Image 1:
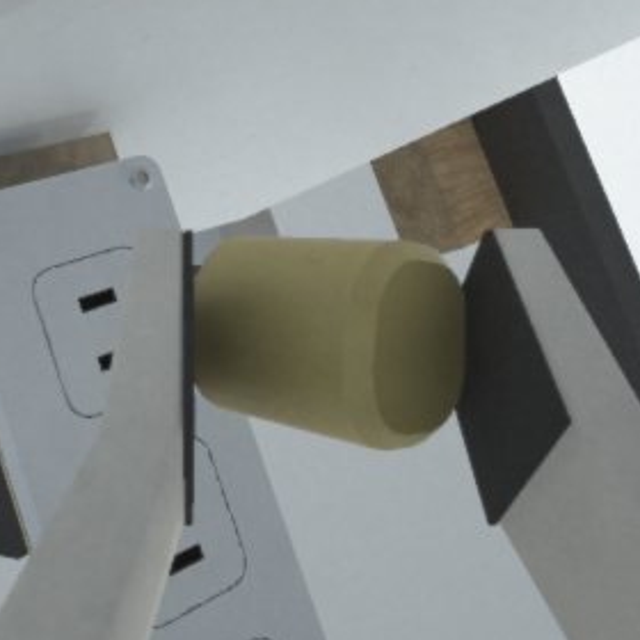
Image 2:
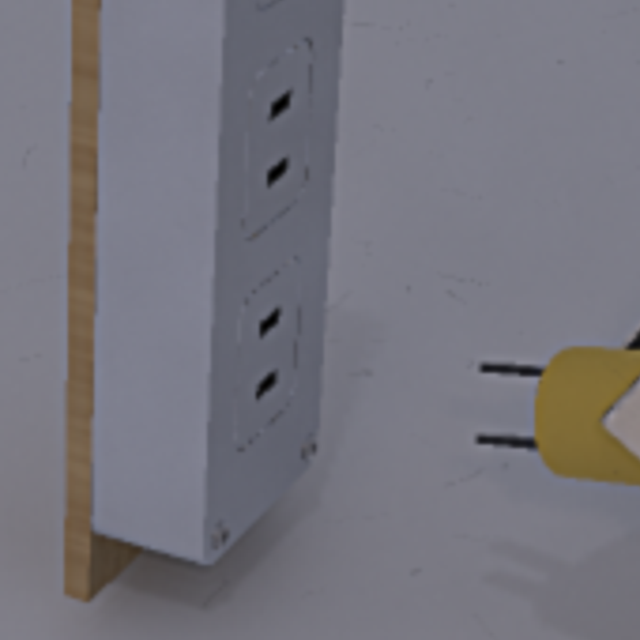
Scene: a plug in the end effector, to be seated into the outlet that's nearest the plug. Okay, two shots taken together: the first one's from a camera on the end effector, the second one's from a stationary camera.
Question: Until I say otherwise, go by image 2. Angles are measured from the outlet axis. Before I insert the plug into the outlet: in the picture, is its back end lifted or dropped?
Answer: Lifted
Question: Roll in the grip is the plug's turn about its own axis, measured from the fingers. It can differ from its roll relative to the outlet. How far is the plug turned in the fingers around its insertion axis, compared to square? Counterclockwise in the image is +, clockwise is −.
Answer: -7°
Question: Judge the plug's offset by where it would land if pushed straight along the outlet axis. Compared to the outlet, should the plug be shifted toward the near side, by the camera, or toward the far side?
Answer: Toward the near side, 4.3 mm.
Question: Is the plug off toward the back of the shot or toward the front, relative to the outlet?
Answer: Toward the back
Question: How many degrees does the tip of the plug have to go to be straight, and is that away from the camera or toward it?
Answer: 23°, toward the camera
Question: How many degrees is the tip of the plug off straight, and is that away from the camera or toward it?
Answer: 23°, away from the camera
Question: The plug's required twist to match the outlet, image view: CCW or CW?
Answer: CCW
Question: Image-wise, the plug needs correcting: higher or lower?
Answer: Lower
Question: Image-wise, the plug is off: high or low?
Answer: High
